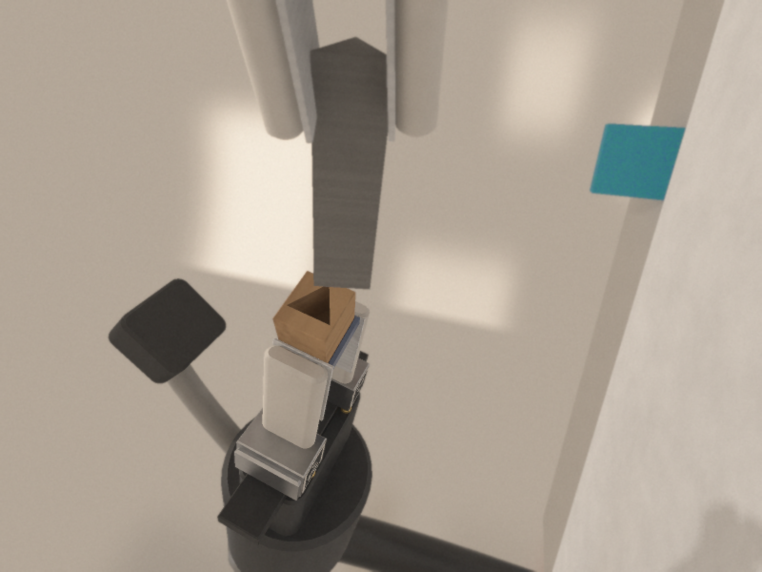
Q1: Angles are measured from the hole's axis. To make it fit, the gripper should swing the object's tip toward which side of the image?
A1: Right
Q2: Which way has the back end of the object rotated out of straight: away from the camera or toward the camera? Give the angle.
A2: Away from the camera, 13°
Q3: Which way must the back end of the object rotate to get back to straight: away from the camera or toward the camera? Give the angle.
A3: Toward the camera, 13°
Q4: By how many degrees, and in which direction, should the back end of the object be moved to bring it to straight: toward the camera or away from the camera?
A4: 13°, toward the camera
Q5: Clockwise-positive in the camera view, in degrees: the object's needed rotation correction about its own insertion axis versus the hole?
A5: 24°
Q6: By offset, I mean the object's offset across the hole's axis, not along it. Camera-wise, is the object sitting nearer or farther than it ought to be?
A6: nearer
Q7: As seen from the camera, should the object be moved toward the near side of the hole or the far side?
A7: far
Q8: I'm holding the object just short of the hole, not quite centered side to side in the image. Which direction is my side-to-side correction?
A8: Leftward.
